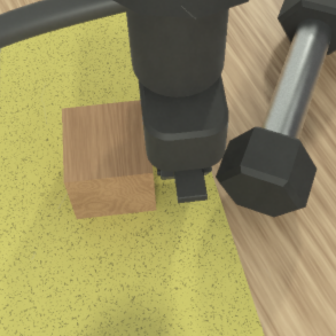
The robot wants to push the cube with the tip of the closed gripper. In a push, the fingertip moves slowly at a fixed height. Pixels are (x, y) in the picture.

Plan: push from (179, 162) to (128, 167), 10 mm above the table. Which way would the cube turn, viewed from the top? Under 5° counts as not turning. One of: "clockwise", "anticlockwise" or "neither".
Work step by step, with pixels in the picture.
In the picture, it goes mostly left.
The center of mass is at (110, 160). Projected to the push's height, it's at (112, 171).
The push's line passes through the center of mass.
Pushing left, through the center of mass, slides it with almost no turn.
Answer: neither
